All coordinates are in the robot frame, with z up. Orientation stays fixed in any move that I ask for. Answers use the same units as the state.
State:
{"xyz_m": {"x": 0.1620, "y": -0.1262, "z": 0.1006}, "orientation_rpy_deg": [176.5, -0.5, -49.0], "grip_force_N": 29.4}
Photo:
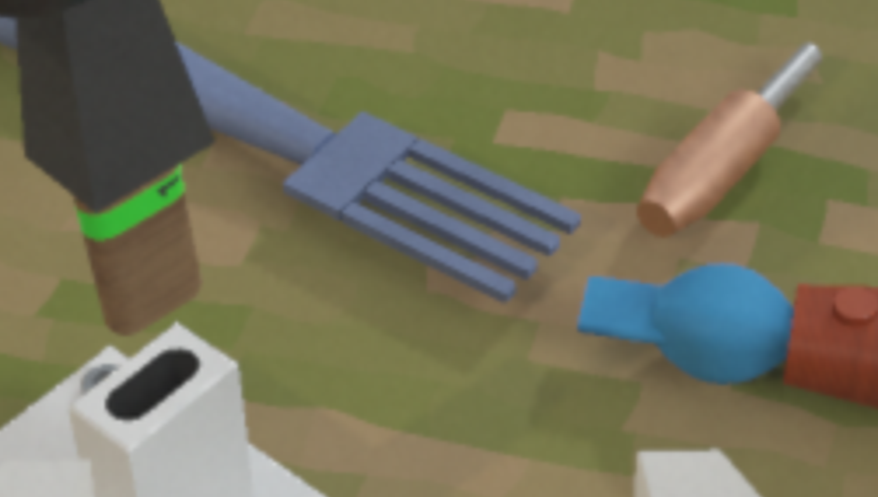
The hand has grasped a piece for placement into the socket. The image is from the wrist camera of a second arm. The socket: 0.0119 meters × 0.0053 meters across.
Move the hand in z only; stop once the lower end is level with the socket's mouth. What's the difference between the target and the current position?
{"x": 0.0000, "y": 0.0000, "z": -0.0139}
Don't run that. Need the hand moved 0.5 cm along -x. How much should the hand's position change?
{"x": -0.0050, "y": 0.0000, "z": 0.0000}
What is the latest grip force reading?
29.4 N
